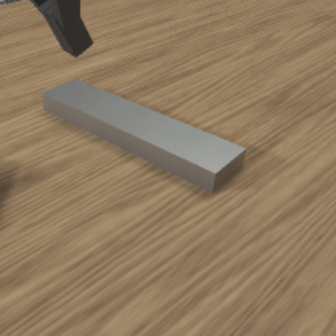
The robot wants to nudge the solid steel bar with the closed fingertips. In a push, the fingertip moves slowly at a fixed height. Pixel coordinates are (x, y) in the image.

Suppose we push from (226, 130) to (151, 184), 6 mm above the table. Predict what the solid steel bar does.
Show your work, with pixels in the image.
In the image, it goes mostly left.
The center of mass is at (132, 126).
The push's line passes below the center of mass.
Pushing left, below the center of mass, turns it clockwise.
Answer: It slides, and turns clockwise by about 45° (seen from above).
